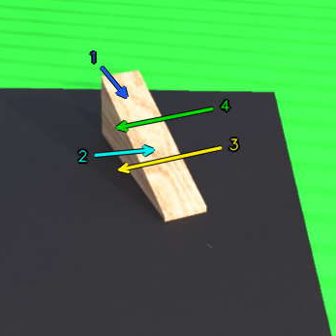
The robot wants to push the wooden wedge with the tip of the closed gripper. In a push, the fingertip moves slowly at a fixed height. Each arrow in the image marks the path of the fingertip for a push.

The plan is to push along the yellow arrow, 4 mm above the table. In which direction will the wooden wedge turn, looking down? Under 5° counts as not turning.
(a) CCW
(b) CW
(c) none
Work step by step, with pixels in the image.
The push goes from [220, 147] to [119, 169].
In the image, it goes mostly left.
The center of mass is at [141, 137]. Projected to the push's height, it's at [141, 152].
The push's line passes below the center of mass.
Pushing left, below the center of mass, turns it clockwise.
Answer: b
